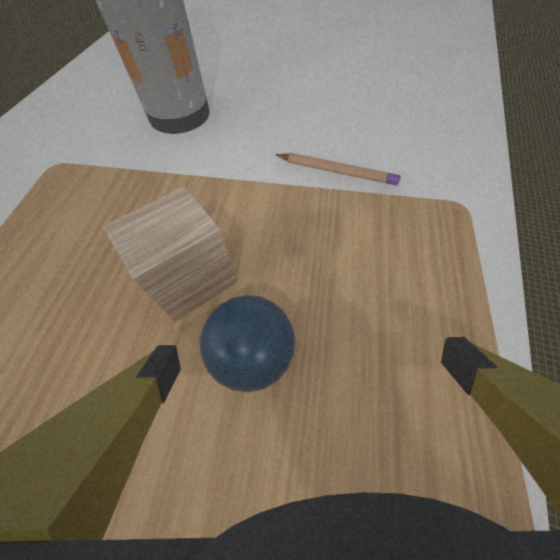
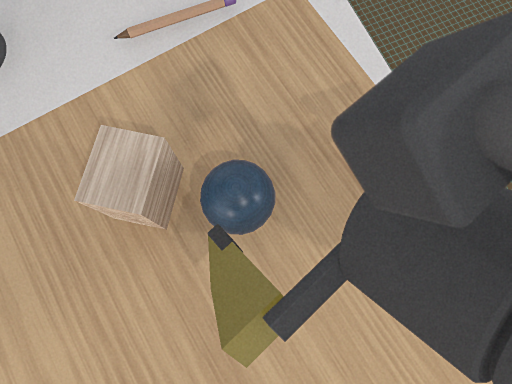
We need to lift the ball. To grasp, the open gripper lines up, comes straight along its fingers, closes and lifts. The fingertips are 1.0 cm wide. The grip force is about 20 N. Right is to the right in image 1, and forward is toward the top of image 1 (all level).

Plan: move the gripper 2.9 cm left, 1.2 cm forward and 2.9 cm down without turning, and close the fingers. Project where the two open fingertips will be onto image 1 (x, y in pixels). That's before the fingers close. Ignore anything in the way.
(146, 348) and (351, 343)

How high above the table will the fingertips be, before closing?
3.2 cm

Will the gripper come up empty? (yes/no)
no

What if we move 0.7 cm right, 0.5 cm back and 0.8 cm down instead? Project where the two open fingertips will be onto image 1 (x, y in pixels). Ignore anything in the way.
(201, 373) and (453, 366)

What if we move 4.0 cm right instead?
(279, 356) and (545, 349)
